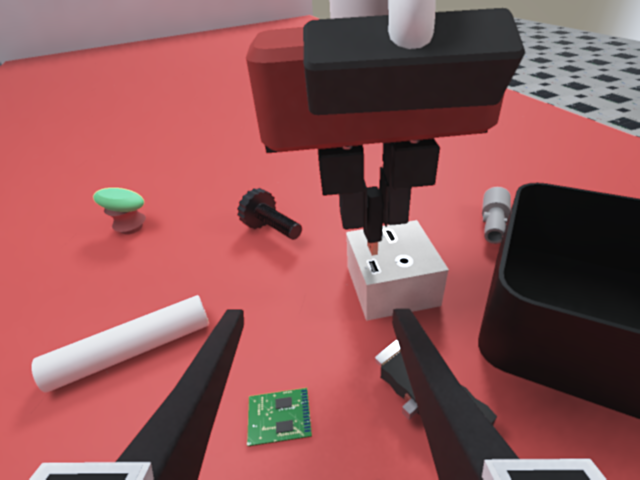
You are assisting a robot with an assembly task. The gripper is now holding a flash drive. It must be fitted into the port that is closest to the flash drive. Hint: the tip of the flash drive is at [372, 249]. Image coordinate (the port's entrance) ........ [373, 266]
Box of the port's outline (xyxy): [367, 259, 380, 273]
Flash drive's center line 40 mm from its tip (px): [373, 201]
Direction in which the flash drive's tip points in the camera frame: [0.07, 0.78, 0.63]
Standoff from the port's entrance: 11 mm
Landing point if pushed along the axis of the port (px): [372, 261]
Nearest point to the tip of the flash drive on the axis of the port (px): [373, 254]

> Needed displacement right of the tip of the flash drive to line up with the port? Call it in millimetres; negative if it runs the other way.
1

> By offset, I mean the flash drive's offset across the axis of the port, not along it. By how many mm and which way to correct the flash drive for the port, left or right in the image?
1 mm right

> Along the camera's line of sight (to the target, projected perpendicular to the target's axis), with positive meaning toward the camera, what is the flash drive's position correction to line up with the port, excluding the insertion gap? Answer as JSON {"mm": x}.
{"mm": 4}

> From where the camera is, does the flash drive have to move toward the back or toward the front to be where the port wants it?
front

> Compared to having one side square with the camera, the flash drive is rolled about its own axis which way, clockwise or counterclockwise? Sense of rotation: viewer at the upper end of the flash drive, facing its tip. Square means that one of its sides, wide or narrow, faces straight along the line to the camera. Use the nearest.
Counterclockwise

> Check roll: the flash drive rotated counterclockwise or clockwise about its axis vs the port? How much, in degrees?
Counterclockwise, 1°
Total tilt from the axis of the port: 0°
